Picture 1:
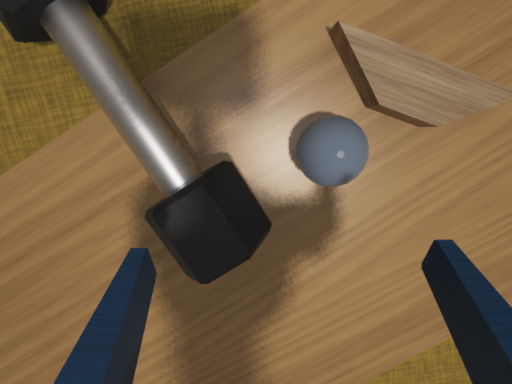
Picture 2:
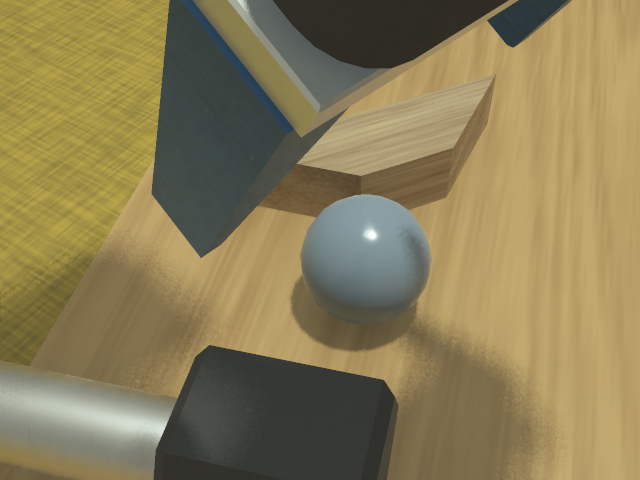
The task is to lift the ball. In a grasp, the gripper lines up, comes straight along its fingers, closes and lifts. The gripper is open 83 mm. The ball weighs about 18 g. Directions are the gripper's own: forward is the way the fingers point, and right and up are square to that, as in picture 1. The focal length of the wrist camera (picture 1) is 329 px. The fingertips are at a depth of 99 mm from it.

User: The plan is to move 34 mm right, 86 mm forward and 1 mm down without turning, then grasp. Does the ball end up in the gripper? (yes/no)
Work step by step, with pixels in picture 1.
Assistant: Open fingertips: (257, 118) and (424, 113)
Their height above the table: 30 mm
Way in: clear.
The fingers overlap it by 12 mm from their tips.
They meet a corner or a slope.
That's too steep for friction to hold.
Answer: no

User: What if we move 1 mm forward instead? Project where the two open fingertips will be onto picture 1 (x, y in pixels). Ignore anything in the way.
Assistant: (153, 256) and (425, 248)

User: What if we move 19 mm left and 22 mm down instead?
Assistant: (110, 299) and (350, 292)

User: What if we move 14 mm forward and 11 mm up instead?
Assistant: (153, 200) and (420, 193)

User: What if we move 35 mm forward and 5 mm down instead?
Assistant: (174, 194) and (386, 189)

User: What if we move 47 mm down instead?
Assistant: (179, 332) and (388, 326)

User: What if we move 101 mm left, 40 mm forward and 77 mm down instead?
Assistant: (15, 291) and (166, 287)

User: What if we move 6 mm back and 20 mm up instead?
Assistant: (128, 231) and (463, 221)

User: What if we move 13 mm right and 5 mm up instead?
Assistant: (194, 248) and (478, 240)
